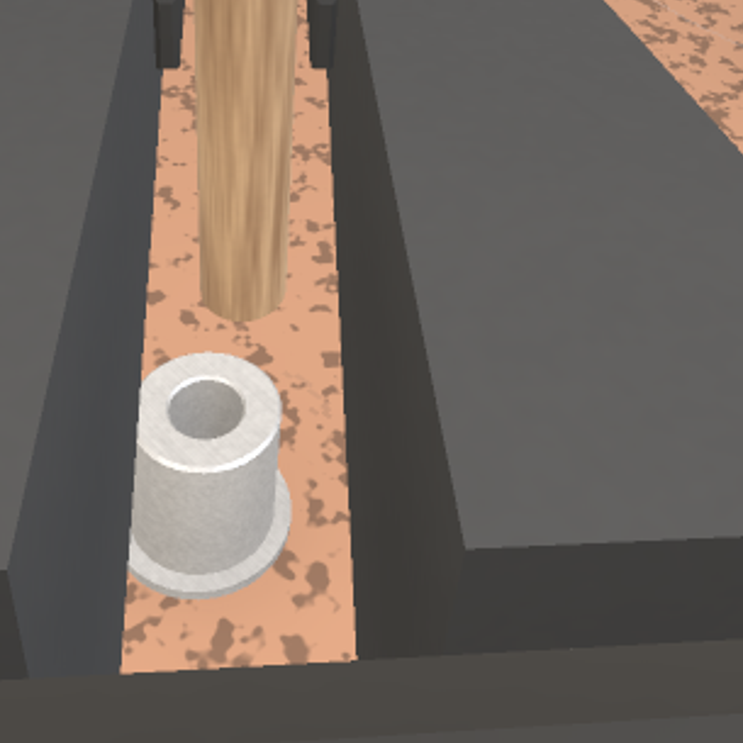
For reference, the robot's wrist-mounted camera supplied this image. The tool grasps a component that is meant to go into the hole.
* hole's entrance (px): (206, 406)
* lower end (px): (243, 286)
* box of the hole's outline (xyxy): [168, 378, 243, 436]
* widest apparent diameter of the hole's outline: 75 px
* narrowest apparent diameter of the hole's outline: 59 px
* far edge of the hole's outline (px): (207, 377)
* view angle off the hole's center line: 42.3°
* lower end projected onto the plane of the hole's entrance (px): (230, 519)
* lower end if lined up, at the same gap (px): (214, 185)
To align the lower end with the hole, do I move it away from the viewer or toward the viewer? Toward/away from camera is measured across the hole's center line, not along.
away
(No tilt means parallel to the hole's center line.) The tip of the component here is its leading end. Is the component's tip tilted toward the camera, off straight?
No.
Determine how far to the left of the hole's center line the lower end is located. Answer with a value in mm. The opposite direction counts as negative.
-3.0
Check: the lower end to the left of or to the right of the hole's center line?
right
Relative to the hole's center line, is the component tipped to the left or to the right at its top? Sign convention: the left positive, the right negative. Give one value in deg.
+1.8
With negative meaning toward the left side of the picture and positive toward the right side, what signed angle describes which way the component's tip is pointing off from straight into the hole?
+1.8°
